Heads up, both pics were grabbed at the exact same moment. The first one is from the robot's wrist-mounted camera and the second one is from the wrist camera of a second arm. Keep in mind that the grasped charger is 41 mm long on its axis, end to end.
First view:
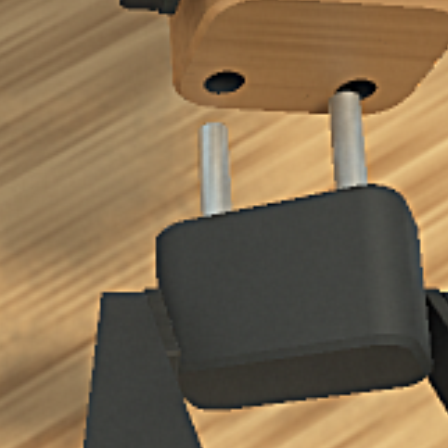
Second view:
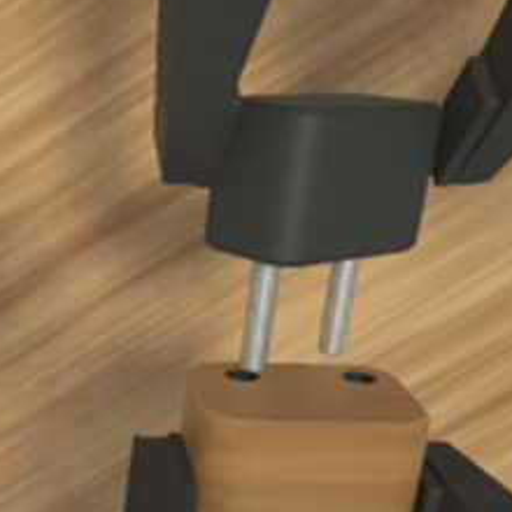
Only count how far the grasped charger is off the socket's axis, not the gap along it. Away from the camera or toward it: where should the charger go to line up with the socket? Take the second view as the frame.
Toward it
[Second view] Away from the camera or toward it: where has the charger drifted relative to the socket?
Away from it
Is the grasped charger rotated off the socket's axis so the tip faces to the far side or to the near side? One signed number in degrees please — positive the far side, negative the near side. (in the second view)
-2
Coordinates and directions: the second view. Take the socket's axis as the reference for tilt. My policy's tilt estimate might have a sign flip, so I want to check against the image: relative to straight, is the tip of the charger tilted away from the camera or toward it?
The tip is tilted toward the camera.
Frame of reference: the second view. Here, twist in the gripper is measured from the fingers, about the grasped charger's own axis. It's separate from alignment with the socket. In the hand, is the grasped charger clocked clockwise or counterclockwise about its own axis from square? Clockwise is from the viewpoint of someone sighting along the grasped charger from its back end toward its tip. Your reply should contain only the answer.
counterclockwise
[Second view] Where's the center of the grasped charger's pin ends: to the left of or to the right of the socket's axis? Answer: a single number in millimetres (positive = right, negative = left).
-1.7
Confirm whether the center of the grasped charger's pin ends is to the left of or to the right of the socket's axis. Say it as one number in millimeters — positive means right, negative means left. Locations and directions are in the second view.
-1.7
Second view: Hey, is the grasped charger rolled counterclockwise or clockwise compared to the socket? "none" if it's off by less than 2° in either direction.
counterclockwise
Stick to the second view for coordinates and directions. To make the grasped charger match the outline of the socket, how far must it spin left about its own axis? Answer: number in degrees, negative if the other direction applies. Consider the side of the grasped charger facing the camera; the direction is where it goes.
35
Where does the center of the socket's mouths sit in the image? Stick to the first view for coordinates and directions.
[290, 86]
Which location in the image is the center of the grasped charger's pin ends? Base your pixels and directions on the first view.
[276, 112]
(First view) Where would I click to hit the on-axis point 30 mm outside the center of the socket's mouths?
[310, 279]
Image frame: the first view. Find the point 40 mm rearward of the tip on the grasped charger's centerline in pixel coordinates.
[294, 372]
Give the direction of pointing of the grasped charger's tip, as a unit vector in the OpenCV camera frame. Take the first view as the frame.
[0.03, -0.94, 0.33]
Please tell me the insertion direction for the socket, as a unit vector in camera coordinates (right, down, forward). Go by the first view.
[0.01, -0.93, 0.36]
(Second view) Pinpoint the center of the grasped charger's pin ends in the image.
[292, 361]
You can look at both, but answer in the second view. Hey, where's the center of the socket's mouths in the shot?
[300, 376]
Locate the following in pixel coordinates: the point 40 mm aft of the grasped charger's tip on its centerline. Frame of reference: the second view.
[332, 107]
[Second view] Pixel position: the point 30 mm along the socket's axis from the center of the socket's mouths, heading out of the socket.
[329, 187]
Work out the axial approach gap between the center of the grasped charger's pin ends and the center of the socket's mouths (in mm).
0.5 mm
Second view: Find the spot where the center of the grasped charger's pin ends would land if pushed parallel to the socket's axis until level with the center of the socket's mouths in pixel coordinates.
[291, 364]
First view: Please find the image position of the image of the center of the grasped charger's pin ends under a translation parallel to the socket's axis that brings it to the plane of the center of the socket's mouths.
[276, 109]
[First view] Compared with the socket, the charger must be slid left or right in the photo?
Right
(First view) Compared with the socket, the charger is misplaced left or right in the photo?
Left
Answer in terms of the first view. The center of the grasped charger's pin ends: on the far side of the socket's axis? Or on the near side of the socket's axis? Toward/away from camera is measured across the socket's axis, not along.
far side
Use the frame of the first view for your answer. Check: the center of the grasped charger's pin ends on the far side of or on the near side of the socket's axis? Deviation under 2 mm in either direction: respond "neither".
far side
